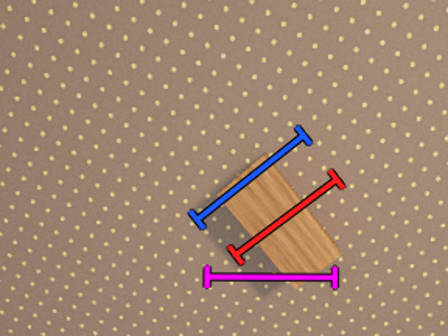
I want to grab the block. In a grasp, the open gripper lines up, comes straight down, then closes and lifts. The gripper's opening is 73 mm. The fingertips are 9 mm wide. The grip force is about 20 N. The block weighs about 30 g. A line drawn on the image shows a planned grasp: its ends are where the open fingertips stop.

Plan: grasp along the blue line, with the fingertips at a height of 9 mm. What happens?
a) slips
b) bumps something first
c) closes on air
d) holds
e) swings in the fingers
d
